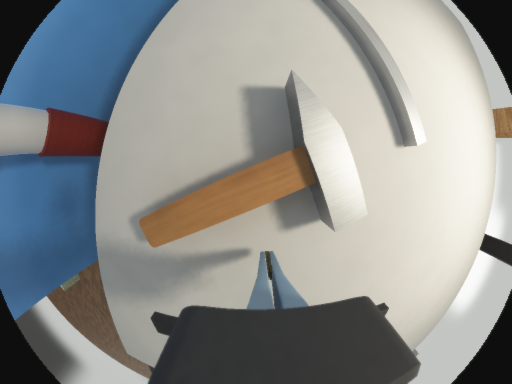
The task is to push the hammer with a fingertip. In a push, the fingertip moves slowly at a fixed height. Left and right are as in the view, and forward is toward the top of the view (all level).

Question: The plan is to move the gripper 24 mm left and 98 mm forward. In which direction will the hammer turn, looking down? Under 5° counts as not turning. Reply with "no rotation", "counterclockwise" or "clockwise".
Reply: clockwise
